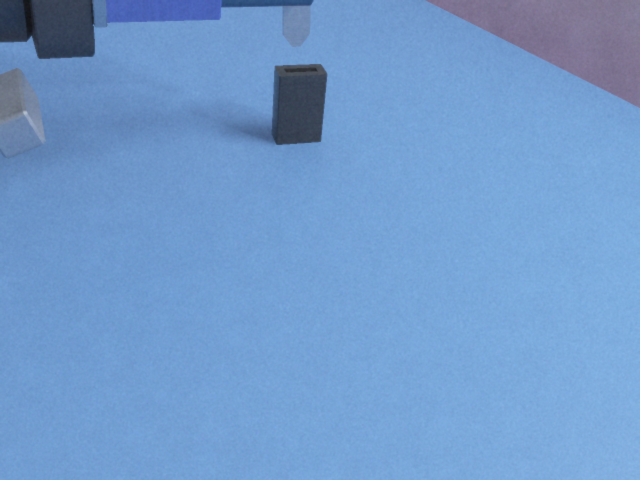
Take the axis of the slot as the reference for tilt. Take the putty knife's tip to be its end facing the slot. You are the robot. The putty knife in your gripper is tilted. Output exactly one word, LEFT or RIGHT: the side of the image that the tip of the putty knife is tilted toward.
RIGHT

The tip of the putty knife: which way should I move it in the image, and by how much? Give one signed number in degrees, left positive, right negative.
3.1°

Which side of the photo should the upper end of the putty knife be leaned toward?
The right.

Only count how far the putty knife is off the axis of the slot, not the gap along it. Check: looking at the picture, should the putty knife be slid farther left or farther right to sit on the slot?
Farther right

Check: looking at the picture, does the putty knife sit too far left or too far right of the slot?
Too far left

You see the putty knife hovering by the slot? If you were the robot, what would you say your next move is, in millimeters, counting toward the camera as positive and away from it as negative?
+4 mm
